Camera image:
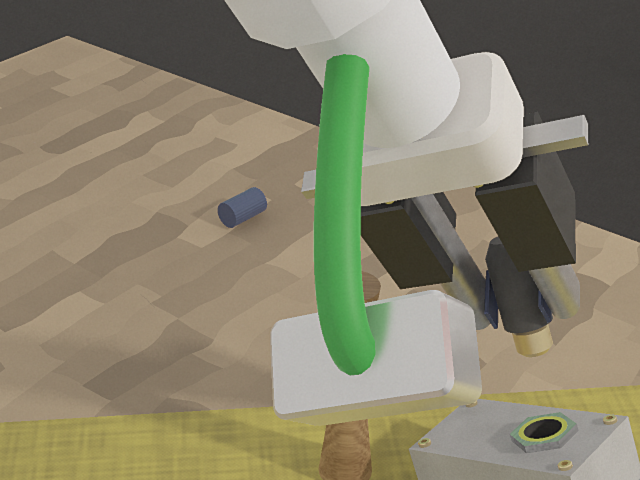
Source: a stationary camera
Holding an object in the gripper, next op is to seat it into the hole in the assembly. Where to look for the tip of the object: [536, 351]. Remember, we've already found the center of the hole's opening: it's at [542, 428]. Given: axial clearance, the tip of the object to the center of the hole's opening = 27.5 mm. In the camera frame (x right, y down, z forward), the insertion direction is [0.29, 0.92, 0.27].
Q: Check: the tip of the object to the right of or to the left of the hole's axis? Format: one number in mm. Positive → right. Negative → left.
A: 5.9

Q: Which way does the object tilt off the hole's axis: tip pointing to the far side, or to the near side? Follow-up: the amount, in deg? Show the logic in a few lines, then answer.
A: Tip at [536, 351]
30 mm back along its center line: [519, 289]
If it were straight, that would be at [519, 290]
The difference has a component of 0.9 px to the far side
At about 0.82 px/mm, that's 0.9 / 0.82 = 1.1 mm
Its rear end leans asin(1.1 / 30) = 2° that way, so its tip points to the near side
Answer: near side, 2°

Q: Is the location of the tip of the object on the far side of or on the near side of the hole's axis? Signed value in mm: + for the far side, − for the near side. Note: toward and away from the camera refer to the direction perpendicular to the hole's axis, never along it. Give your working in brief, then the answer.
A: Tip at [536, 351], hole at [542, 428]
Gap along the axis ≈ 27.5 mm
Pushed straight in, it lands at [550, 406]
Its miss has a component of 20.0 px to the far side
Scale that way ≈ 1.06 px/mm
Offset = 20.0 / 1.06 = 18.9 mm
Answer: 18.9
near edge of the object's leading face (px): [537, 356]
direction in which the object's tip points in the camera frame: [0.29, 0.93, 0.23]
